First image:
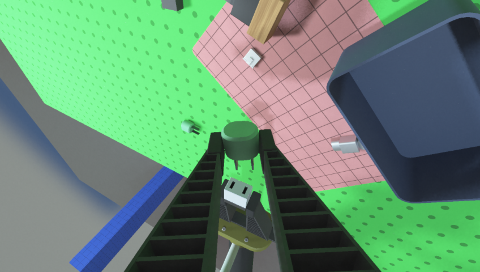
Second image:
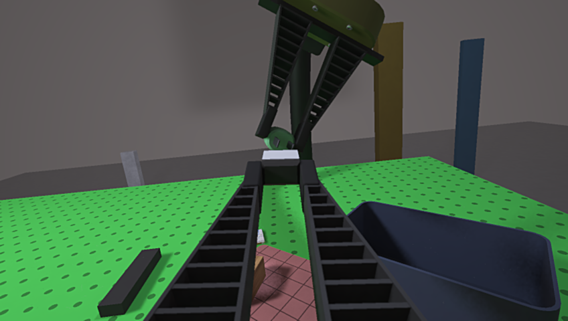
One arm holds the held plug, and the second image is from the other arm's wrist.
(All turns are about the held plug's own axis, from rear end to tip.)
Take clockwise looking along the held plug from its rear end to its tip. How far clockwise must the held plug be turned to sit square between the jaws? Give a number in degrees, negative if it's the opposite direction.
-6
